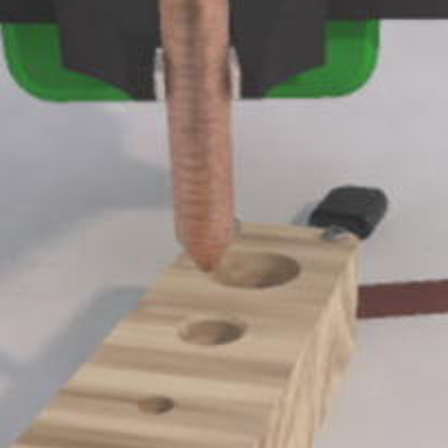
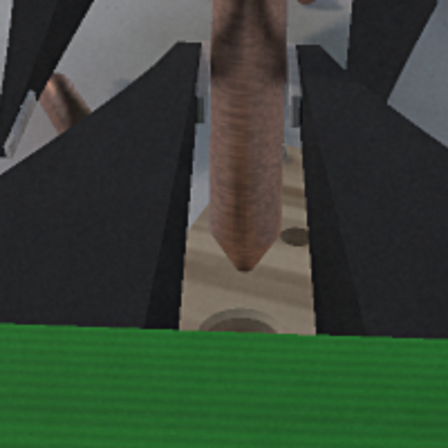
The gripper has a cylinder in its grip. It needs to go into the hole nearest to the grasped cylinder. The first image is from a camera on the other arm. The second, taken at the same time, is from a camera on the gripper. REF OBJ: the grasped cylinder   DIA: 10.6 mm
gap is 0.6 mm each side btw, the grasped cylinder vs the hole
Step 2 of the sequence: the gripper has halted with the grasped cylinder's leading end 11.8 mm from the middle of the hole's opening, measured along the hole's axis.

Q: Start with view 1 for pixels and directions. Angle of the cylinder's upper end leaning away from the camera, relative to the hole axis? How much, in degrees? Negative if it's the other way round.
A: 0
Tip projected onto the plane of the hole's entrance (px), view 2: (243, 336)
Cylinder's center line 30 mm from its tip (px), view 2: (248, 76)
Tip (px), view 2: (244, 266)
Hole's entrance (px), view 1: (210, 329)
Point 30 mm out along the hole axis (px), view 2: (246, 154)
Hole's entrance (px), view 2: (242, 337)
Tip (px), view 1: (206, 268)
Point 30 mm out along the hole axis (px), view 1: (202, 166)
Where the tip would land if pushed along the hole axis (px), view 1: (209, 329)
